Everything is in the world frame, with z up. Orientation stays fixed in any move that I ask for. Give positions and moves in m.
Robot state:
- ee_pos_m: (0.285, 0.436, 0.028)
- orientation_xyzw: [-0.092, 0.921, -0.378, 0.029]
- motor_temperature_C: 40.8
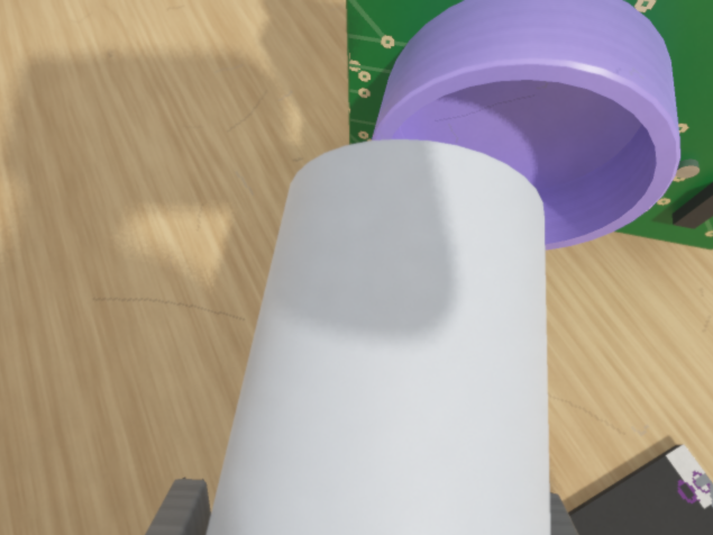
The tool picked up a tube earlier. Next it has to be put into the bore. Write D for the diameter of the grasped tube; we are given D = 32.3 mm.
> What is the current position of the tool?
(0.285, 0.436, 0.028)
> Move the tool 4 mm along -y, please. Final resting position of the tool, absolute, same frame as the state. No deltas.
(0.285, 0.432, 0.028)
